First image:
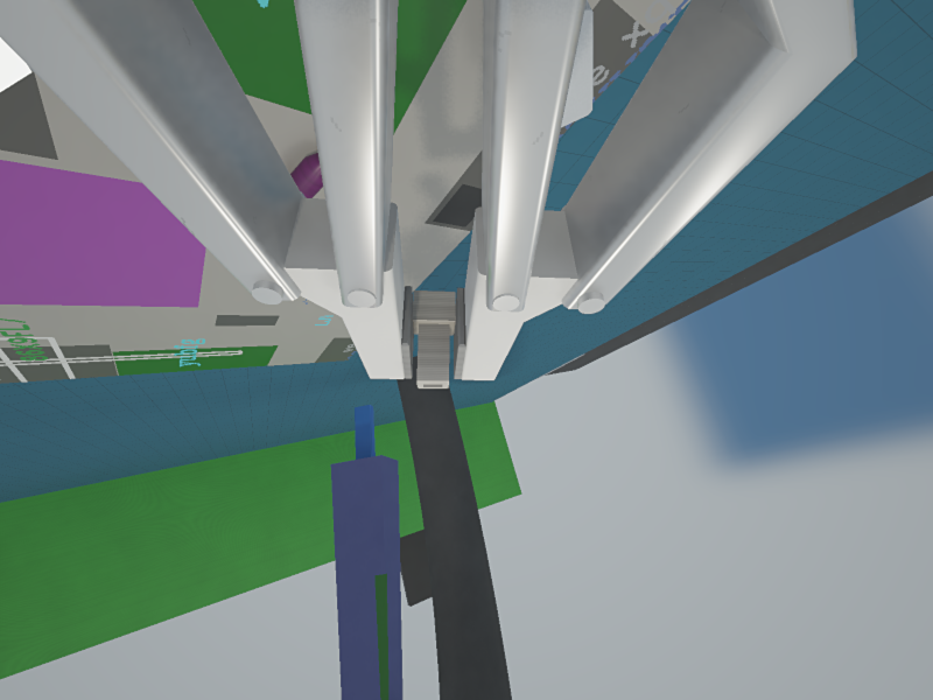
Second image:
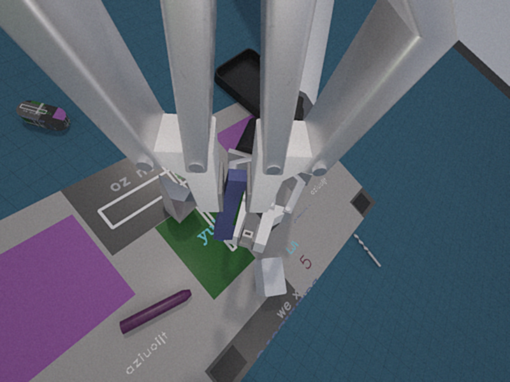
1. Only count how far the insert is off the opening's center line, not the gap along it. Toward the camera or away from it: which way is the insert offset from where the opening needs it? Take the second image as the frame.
Toward
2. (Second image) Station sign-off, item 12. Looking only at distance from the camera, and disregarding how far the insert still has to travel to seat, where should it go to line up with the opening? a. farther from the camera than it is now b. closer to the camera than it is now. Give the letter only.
a
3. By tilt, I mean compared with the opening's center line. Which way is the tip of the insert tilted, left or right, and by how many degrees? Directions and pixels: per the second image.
Left, 7 degrees
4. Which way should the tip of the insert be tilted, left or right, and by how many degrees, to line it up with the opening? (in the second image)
Right, 7 degrees
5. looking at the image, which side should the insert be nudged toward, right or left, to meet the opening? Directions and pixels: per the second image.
right
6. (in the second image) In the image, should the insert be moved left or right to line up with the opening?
Right
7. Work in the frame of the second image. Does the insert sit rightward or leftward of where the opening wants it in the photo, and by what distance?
Leftward, 20 mm
